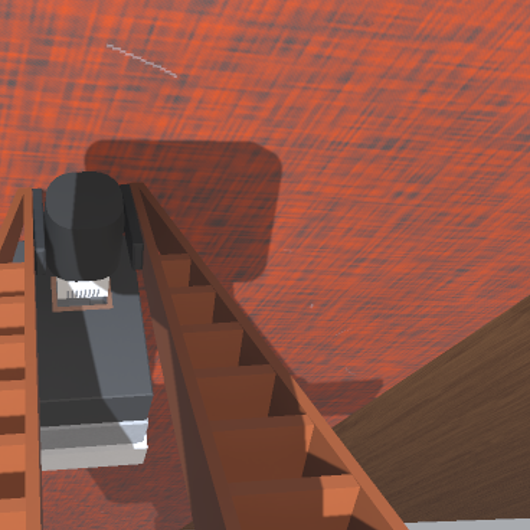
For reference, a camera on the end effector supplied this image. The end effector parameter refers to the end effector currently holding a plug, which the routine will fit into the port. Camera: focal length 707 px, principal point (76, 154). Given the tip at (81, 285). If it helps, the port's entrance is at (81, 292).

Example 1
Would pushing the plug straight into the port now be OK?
Yes. It's lined up and straight, so guide it straight in.
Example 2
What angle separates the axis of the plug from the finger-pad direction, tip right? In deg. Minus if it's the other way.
0.3
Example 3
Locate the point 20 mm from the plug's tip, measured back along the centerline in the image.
(83, 240)
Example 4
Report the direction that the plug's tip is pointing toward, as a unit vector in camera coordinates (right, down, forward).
[-0.01, 0.62, 0.78]
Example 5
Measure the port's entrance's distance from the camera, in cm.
17.2 cm
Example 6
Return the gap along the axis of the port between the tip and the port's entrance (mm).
3.6
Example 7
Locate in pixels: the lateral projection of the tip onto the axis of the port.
(81, 285)
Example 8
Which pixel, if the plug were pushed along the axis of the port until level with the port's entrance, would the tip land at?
(81, 292)
